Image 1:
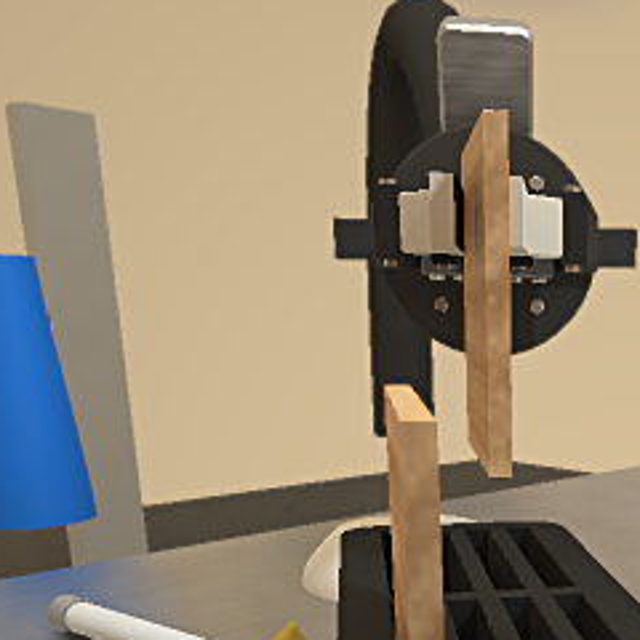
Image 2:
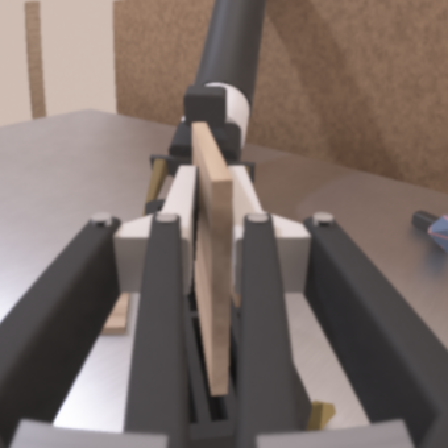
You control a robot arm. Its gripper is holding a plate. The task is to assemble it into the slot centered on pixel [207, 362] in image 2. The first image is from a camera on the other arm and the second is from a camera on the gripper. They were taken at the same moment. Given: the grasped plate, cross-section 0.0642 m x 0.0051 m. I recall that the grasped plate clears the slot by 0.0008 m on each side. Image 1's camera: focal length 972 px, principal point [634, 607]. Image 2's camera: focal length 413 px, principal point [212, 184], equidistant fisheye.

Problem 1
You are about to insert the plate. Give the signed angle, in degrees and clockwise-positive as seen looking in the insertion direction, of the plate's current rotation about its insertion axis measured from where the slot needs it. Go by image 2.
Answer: +2°
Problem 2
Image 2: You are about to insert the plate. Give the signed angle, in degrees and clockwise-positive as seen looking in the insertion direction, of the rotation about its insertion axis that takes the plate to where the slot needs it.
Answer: -2°
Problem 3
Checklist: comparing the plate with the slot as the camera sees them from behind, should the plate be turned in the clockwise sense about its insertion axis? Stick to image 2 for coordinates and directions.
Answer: No
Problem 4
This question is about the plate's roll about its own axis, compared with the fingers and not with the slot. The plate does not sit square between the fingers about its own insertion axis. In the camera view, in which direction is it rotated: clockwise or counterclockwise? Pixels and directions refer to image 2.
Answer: Counterclockwise
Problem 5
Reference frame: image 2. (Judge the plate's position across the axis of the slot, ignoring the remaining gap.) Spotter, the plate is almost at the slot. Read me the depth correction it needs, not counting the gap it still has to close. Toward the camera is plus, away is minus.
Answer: -7.5 mm
